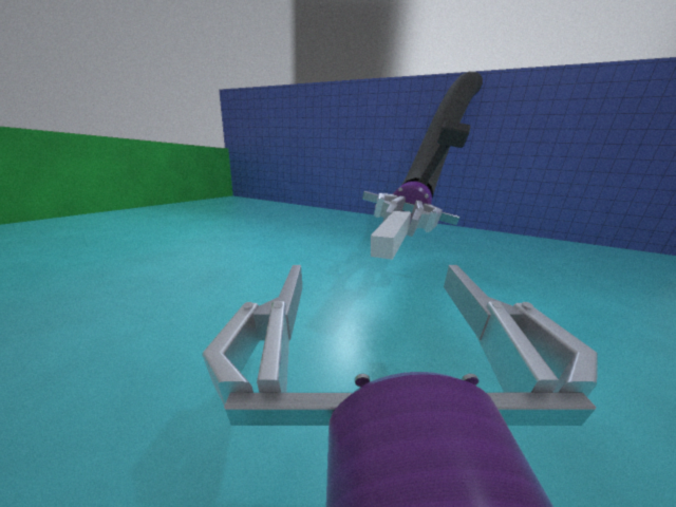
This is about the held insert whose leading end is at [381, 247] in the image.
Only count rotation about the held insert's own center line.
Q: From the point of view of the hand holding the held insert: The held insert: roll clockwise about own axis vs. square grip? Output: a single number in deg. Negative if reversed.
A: +13
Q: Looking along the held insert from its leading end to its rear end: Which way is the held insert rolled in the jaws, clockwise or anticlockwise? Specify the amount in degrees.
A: Anticlockwise, 13°
